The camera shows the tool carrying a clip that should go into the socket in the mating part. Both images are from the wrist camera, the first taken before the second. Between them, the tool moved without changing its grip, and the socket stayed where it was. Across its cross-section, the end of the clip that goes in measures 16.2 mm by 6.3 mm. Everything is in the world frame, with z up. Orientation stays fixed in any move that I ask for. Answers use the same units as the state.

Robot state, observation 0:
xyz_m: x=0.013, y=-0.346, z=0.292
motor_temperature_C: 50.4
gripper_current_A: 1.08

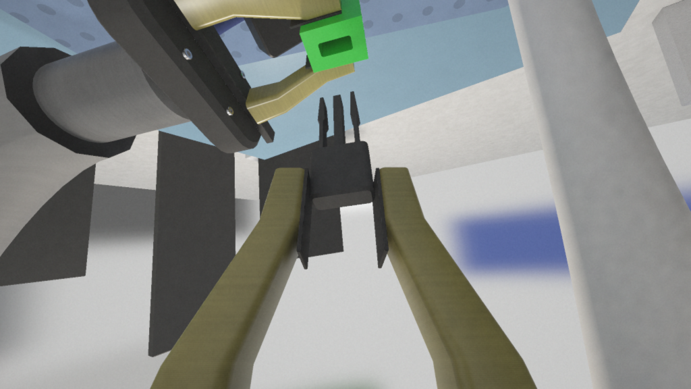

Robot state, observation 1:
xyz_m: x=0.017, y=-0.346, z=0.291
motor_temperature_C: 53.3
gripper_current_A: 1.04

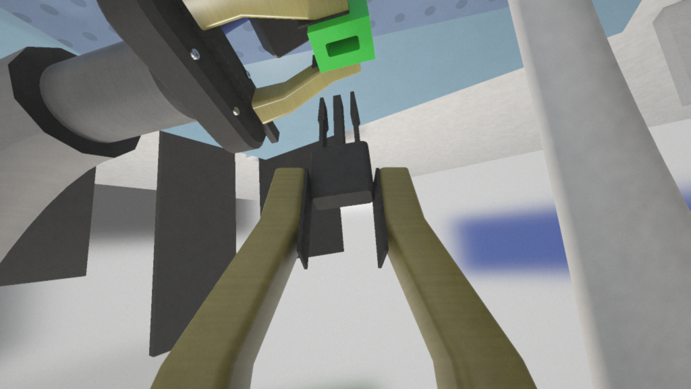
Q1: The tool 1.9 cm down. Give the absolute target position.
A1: x=0.017, y=-0.346, z=0.272
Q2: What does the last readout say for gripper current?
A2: 1.04 A
